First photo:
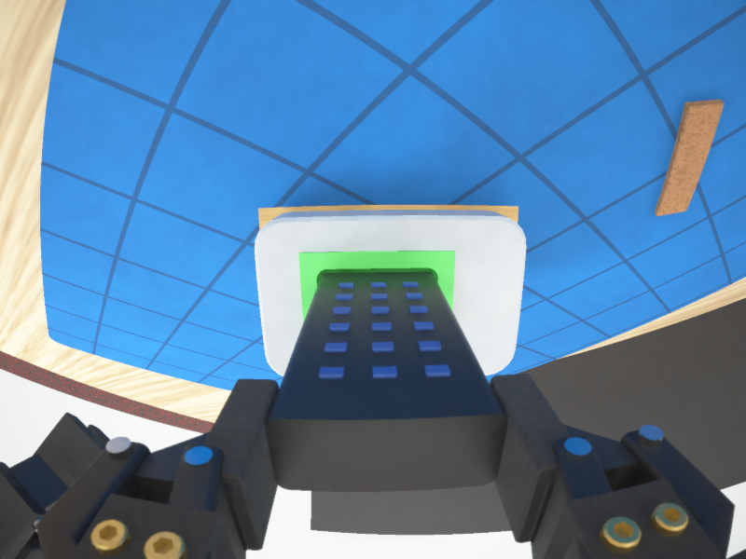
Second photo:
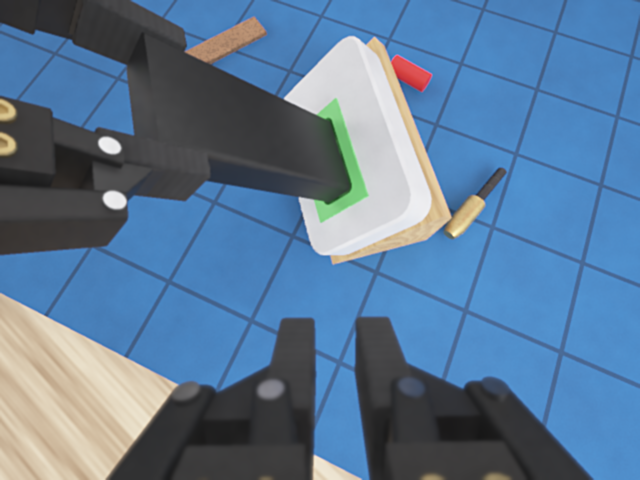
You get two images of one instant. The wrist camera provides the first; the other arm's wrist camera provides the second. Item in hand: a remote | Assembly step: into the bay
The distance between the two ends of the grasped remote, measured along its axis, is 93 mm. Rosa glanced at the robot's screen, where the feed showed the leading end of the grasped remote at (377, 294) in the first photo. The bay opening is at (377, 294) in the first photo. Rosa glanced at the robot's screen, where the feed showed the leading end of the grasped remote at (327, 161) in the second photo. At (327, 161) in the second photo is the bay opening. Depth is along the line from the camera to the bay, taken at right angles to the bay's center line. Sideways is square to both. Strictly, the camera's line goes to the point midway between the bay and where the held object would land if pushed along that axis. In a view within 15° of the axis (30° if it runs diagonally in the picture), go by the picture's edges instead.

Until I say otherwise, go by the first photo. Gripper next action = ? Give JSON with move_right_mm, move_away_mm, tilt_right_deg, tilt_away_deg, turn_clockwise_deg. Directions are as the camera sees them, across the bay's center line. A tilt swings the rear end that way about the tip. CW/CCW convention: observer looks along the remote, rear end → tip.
{"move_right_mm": 0.0, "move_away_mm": 0.0, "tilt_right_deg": 0, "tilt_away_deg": 0, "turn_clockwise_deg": 0}
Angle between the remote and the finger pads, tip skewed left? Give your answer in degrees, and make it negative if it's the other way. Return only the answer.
0
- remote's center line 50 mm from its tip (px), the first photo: (381, 353)
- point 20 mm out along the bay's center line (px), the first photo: (378, 313)
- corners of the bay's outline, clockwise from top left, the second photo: (304, 135), (330, 114), (354, 190), (325, 207)
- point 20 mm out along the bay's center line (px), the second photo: (301, 152)
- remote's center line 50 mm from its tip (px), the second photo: (251, 136)
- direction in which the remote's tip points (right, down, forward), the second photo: [0.66, 0.02, 0.75]
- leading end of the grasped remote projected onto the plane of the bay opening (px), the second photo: (327, 161)
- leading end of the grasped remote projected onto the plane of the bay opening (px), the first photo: (377, 294)
